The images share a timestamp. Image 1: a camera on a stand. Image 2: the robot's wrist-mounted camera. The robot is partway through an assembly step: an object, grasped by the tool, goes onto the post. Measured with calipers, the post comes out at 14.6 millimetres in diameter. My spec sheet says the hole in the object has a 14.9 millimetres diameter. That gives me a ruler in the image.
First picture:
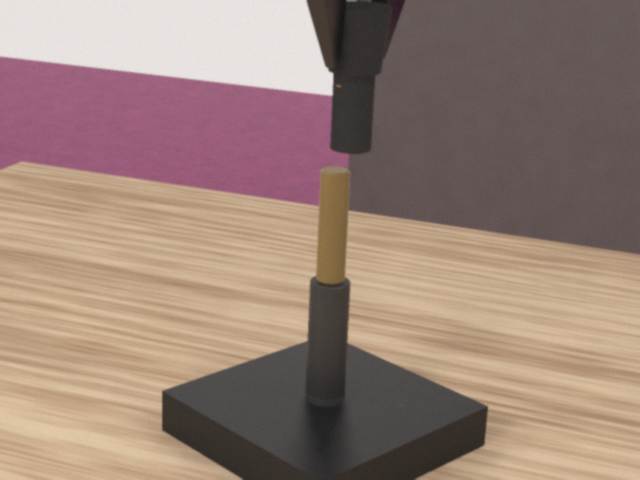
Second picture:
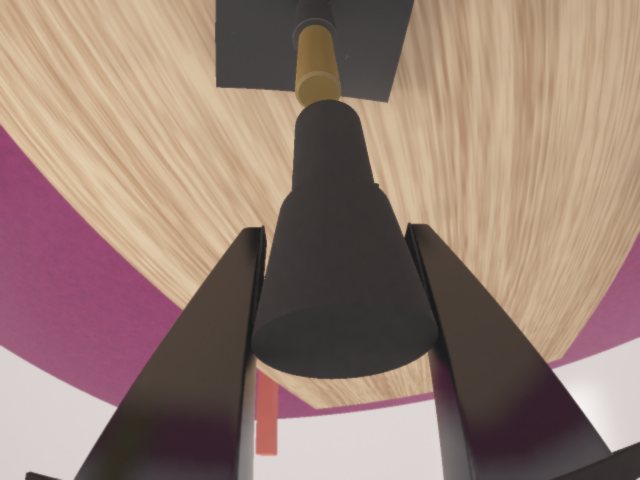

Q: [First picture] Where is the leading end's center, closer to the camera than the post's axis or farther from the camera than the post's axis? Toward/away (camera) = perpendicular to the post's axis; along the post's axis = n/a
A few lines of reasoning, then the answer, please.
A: The first picture: leading end at (350, 148), post at (335, 169)
The second picture: leading end at (328, 128), post at (318, 93)
Let g be the gap along the axis, d the offset away from the first picture's camera, and s the offset to the right in the first picture
s ≈ 6.7 mm
In the first picture it looks 10.4 mm out along the axis: 0.96 g + 0.27 d = 10.4
In the second picture it looks 2.4 mm across the axis (right is positive): 0.82 d + 0.57 s = 2.4
Solving: g = 11.3 mm, d = -1.7 mm
=> Closer
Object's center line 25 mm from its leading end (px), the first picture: (353, 97)
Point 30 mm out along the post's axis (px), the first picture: (338, 109)
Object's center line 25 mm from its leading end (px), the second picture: (332, 181)
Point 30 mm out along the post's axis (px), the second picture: (321, 145)
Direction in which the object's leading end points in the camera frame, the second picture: [-0.03, -0.76, 0.65]
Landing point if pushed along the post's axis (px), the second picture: (326, 110)
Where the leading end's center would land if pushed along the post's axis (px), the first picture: (349, 171)

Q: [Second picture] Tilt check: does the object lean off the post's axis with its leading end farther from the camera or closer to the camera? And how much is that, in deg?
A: 0°
